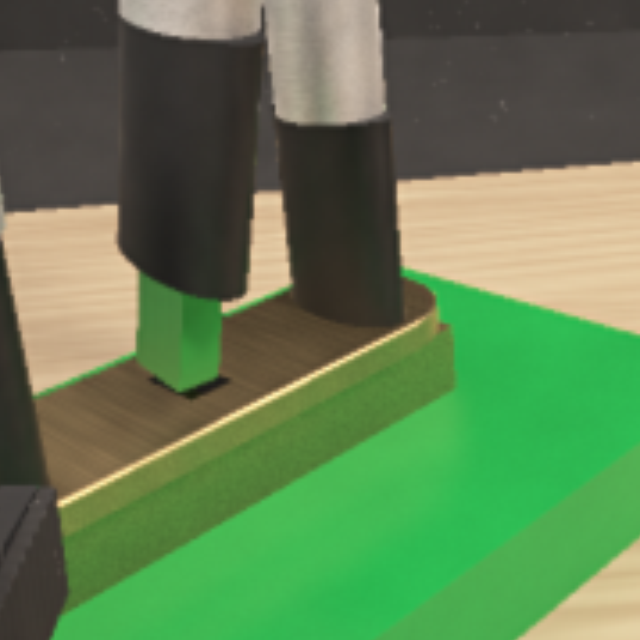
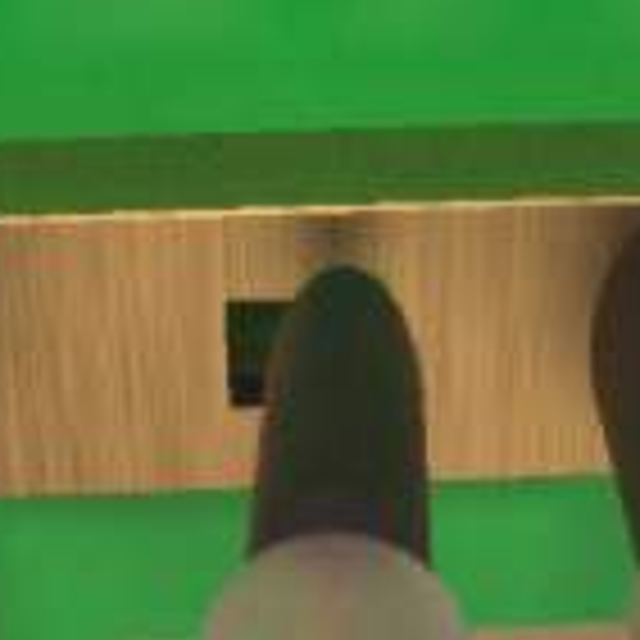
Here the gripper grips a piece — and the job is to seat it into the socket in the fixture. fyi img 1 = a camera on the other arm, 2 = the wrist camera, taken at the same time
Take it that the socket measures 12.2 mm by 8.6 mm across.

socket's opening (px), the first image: (189, 380)
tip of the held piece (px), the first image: (176, 370)
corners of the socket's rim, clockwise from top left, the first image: (146, 380), (188, 361), (233, 380), (191, 401)
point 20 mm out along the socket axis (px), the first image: (173, 267)
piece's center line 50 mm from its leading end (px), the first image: (188, 56)
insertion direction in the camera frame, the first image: [0.07, 0.93, 0.37]
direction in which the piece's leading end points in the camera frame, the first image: [-0.11, 0.89, 0.44]
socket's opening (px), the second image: (272, 354)
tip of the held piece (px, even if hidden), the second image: (347, 329)
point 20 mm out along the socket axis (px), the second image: (278, 487)
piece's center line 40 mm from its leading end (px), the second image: (339, 553)
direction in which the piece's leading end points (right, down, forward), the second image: [0.00, -0.38, 0.93]
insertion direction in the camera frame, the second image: [-0.07, -0.54, 0.84]
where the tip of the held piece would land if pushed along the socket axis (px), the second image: (343, 288)
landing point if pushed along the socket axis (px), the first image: (182, 408)
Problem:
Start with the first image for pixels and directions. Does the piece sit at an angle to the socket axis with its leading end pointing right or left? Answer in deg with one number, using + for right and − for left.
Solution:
-9
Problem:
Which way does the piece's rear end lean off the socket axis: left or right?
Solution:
right
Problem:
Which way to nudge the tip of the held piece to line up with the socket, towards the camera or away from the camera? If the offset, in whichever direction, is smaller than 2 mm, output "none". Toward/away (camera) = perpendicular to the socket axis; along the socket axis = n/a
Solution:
away
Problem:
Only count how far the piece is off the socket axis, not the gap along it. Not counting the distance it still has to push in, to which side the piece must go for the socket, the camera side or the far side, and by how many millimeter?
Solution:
To the far side, 9.5 mm.
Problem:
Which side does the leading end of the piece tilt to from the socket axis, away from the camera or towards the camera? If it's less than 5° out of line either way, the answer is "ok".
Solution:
away
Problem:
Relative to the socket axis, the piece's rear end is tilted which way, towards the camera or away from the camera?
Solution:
towards
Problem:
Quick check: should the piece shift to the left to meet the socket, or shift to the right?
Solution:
It should shift to the right.
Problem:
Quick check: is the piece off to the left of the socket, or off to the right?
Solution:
It's off to the left.
